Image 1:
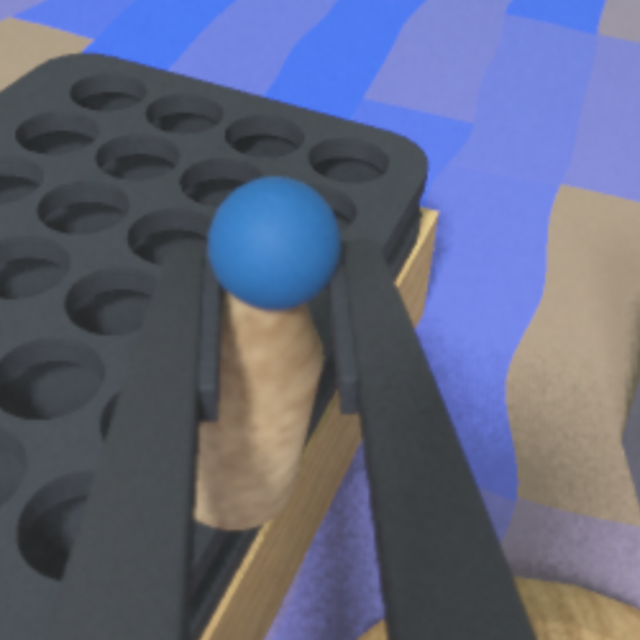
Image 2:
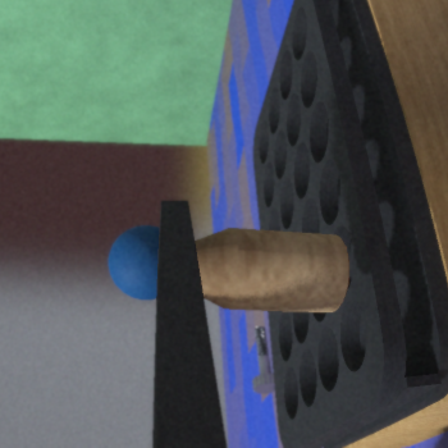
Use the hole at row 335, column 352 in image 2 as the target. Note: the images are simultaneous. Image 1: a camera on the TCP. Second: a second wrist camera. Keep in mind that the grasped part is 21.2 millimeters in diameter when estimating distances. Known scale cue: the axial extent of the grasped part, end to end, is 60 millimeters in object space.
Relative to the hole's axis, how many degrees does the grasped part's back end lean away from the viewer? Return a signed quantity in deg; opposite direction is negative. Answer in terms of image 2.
-5
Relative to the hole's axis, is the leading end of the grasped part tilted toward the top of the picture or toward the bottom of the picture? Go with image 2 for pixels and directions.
Down
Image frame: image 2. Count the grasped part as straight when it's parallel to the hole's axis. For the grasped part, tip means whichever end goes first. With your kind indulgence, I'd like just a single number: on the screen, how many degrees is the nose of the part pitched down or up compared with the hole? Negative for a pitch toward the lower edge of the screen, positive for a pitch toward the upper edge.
-3°
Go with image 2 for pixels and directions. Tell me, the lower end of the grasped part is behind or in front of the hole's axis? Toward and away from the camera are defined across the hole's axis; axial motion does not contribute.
In front
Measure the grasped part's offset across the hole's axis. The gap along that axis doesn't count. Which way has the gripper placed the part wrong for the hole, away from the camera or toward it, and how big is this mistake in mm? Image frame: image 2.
Toward the camera, 17.5 mm.
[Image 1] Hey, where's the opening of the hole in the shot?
(83,522)
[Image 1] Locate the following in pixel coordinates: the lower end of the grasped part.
(232,475)
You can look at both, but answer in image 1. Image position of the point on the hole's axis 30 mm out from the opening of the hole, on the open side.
(75,397)
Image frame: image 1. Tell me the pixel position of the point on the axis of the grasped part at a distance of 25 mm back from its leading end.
(251,370)
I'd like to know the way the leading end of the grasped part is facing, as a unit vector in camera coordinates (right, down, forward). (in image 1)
[-0.17, 0.85, 0.50]
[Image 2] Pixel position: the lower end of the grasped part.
(333,273)
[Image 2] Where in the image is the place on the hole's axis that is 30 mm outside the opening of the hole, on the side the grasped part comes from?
(255,339)
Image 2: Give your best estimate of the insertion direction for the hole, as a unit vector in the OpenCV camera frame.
[0.99, 0.04, 0.13]
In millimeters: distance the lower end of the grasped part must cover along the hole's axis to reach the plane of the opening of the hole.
11.8 mm
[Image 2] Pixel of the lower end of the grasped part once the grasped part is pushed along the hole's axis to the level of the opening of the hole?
(373,272)
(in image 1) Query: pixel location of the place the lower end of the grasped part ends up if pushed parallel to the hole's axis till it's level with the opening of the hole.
(230,522)
